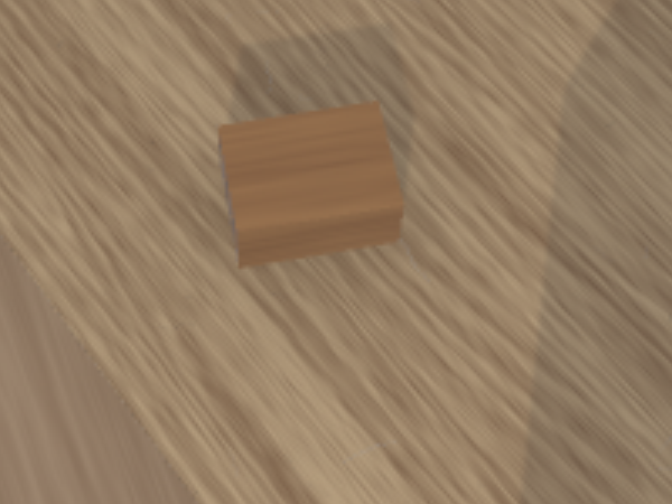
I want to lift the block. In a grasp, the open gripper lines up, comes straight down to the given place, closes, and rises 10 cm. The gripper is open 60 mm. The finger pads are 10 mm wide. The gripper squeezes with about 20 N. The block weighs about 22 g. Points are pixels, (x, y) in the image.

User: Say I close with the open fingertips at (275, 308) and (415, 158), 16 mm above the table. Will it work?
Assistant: No
